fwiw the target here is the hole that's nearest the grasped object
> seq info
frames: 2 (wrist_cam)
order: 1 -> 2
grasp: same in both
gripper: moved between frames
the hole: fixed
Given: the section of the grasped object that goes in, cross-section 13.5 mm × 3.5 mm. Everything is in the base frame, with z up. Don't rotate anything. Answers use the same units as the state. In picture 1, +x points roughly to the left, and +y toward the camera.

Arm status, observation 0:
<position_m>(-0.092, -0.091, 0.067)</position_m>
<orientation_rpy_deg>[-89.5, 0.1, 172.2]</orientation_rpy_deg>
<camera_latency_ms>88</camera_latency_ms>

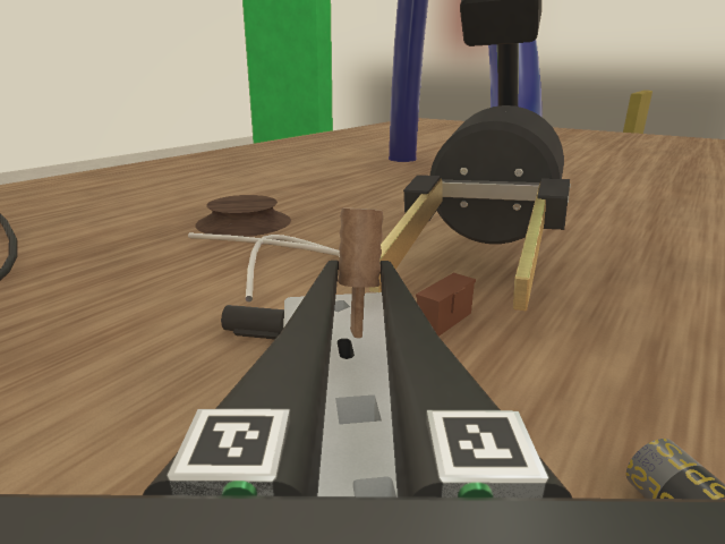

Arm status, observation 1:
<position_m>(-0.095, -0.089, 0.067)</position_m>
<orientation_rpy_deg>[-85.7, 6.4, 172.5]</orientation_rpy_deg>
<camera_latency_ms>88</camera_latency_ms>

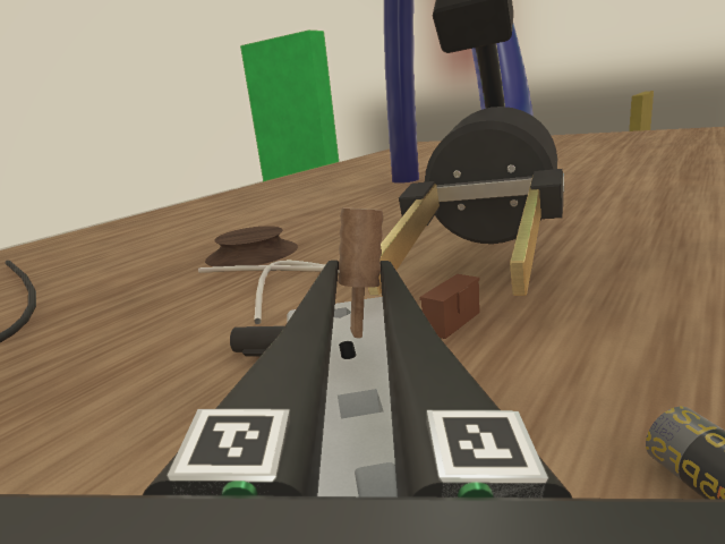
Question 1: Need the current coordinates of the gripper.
(-0.095, -0.089, 0.067)
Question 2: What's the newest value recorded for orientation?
[-85.7, 6.4, 172.5]
